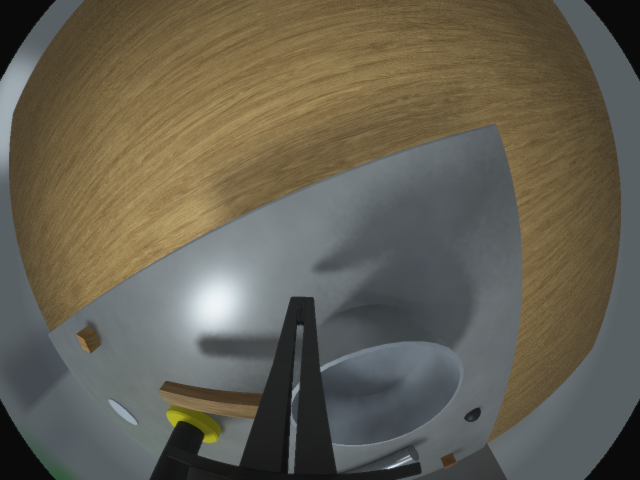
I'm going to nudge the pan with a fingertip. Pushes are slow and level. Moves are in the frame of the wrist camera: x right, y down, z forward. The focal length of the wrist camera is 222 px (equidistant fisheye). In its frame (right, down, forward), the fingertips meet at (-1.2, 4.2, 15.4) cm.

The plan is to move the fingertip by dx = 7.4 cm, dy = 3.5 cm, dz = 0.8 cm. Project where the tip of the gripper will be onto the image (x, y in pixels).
(396, 334)

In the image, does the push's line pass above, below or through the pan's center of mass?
Above it

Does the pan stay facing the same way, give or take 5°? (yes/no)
no
